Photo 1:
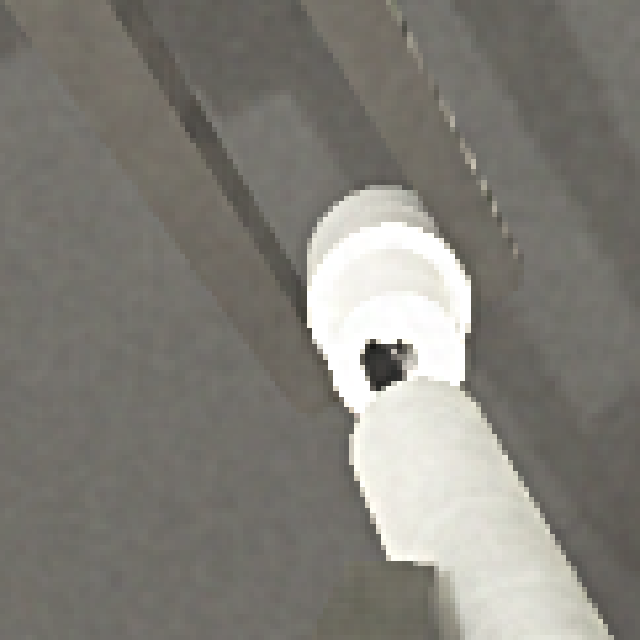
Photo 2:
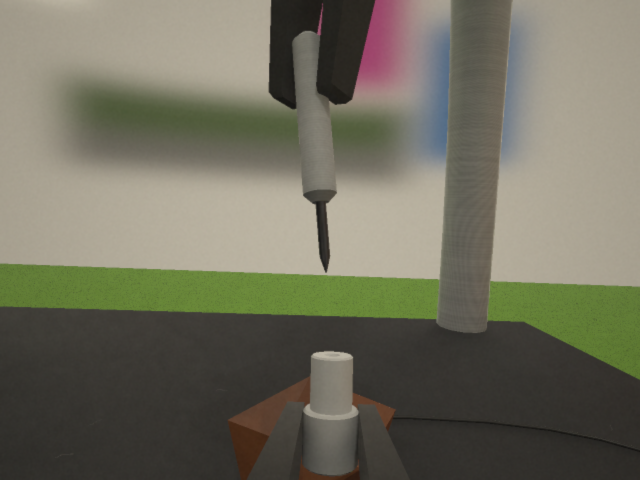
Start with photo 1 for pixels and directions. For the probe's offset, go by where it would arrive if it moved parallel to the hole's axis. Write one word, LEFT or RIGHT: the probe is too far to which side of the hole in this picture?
LEFT

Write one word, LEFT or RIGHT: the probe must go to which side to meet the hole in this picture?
RIGHT

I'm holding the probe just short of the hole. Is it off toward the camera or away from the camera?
It's off toward the camera.

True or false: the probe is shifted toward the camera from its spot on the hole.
True

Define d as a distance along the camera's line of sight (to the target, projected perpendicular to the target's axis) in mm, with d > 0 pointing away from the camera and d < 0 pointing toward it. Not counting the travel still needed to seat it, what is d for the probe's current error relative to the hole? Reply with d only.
-8

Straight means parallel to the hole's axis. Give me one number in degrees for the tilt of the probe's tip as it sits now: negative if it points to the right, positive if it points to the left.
+6.9°

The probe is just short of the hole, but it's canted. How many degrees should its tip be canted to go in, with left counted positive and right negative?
-6.9°
